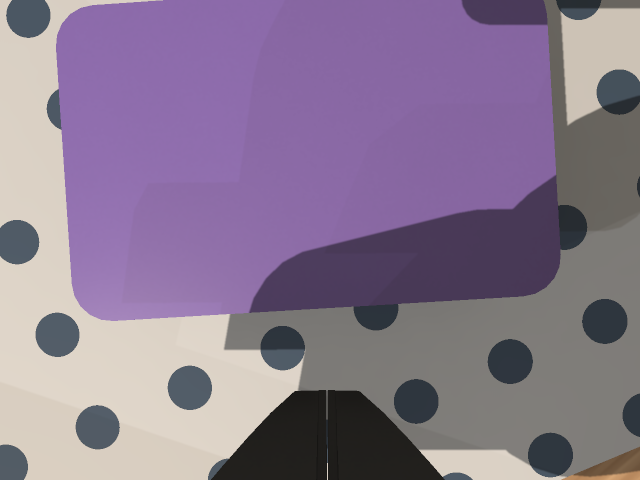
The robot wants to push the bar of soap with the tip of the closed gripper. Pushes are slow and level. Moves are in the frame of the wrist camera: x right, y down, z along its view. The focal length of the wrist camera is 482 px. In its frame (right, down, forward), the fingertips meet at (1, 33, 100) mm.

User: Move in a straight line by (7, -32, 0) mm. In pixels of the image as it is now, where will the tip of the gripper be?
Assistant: (361, 241)

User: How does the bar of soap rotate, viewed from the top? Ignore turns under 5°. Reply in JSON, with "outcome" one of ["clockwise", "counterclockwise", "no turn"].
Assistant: {"outcome": "counterclockwise"}

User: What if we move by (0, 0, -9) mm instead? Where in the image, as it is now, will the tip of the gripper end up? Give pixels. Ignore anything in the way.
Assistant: (327, 413)
